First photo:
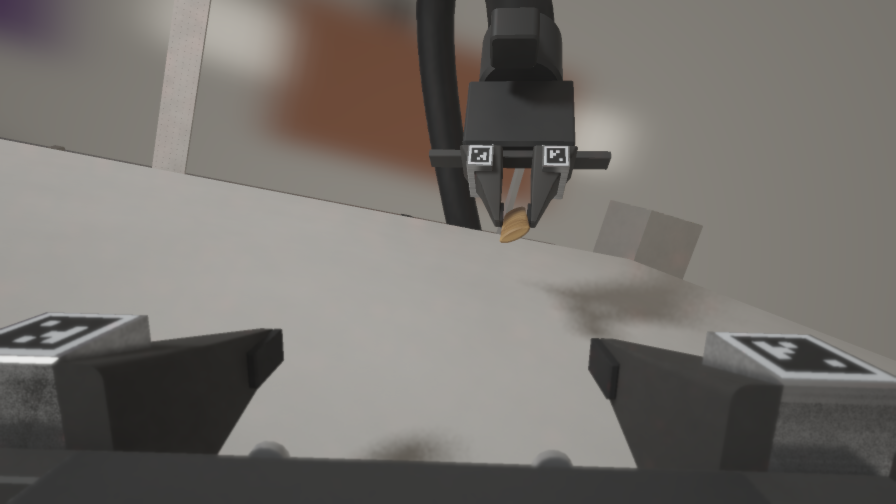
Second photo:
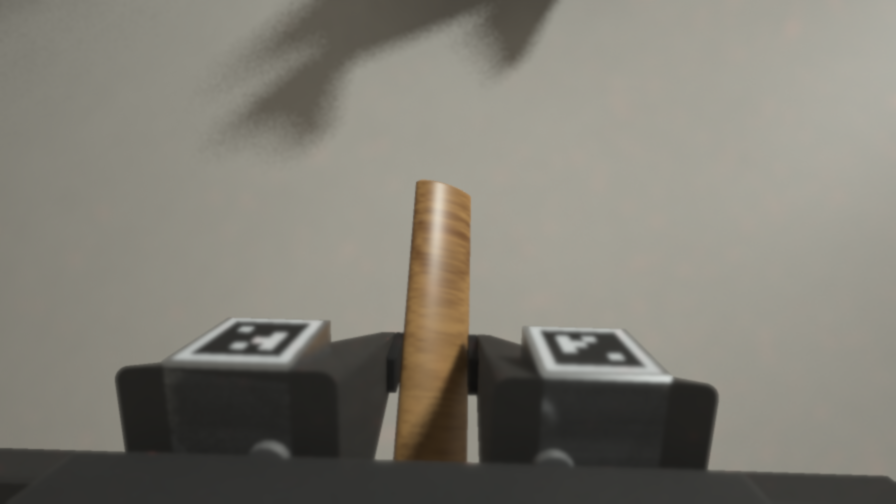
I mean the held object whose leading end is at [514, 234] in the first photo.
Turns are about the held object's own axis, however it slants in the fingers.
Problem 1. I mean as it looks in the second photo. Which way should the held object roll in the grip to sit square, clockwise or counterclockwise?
counterclockwise

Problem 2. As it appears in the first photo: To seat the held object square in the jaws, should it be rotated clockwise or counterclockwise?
clockwise

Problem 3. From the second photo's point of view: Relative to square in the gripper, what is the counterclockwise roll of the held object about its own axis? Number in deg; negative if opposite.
-27

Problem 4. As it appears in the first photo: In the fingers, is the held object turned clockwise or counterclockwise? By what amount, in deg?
counterclockwise, 27°
